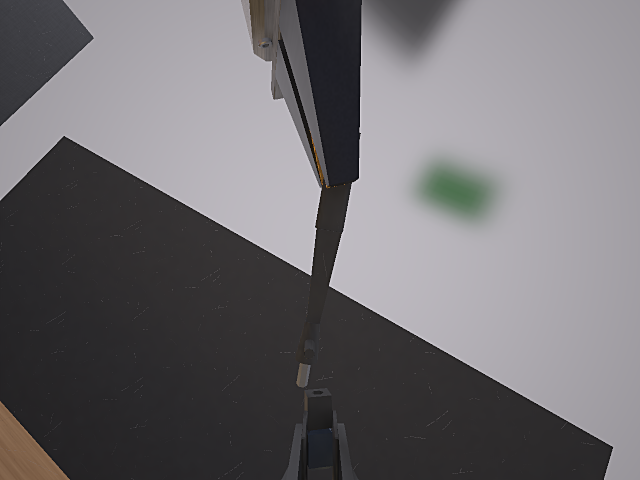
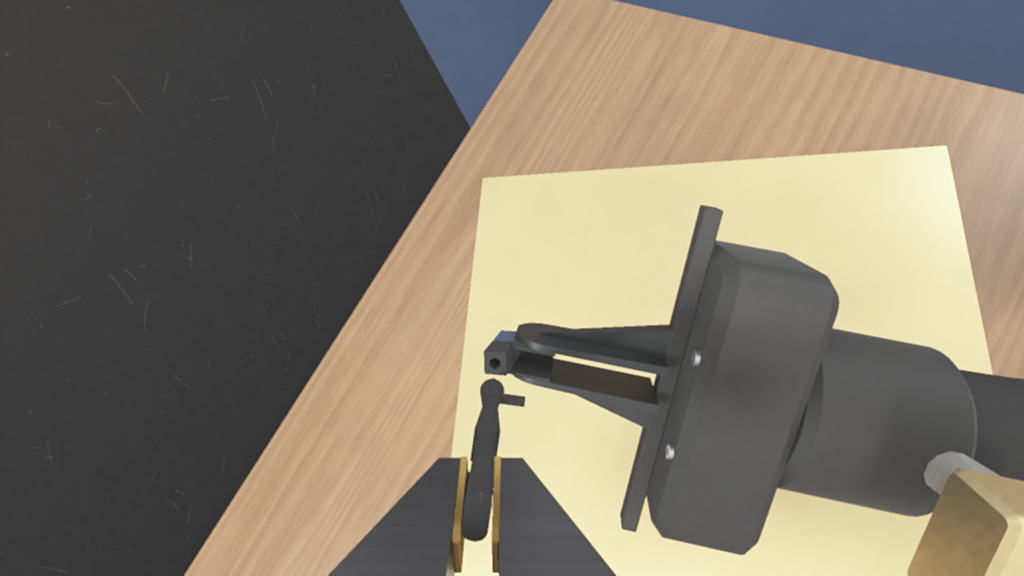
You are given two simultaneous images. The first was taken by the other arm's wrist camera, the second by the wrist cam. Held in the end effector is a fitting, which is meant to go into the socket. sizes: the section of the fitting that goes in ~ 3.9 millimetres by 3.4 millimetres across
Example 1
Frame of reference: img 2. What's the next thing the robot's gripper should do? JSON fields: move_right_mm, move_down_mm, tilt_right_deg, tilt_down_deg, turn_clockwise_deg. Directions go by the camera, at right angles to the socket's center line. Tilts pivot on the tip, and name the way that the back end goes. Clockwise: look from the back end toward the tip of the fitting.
{"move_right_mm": -0.2, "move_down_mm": -5.7, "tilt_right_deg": -14, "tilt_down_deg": 9, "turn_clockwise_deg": -8}
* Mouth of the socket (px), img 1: (317, 392)
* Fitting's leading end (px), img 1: (301, 384)
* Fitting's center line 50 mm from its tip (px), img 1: (326, 246)
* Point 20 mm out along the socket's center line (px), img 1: (316, 334)
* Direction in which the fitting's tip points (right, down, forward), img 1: [-0.17, 0.98, 0.09]
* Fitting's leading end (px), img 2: (493, 382)
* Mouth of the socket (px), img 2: (494, 363)
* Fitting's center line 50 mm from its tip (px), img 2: (486, 437)
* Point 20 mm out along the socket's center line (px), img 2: (476, 387)
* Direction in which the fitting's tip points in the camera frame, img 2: [0.00, -0.10, 0.99]
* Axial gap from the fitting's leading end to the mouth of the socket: 3 mm
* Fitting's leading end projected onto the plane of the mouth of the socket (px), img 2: (495, 378)
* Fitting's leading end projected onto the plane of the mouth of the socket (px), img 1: (301, 394)
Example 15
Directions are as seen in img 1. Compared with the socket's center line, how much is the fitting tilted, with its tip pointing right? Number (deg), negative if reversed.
-11
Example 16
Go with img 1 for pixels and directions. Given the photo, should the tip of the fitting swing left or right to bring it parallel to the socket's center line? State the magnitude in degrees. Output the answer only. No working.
Right, 11°
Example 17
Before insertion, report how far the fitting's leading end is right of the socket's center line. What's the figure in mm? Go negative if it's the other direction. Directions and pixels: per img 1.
-6
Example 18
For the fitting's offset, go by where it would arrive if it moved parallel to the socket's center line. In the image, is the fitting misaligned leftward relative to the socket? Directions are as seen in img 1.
Yes
